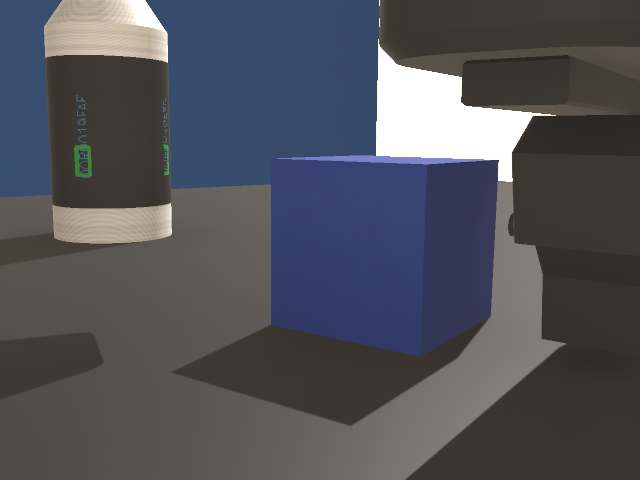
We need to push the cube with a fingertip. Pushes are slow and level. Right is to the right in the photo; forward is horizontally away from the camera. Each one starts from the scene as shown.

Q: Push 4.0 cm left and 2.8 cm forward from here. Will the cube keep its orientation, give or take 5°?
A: Yes.

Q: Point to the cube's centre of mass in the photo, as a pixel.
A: (386, 241)

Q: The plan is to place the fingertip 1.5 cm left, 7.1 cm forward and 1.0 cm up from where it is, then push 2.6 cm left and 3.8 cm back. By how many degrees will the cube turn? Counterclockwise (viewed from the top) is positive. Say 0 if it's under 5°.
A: 0

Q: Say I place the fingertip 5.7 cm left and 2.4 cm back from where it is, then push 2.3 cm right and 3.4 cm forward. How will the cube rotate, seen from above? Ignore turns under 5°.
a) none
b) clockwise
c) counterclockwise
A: c
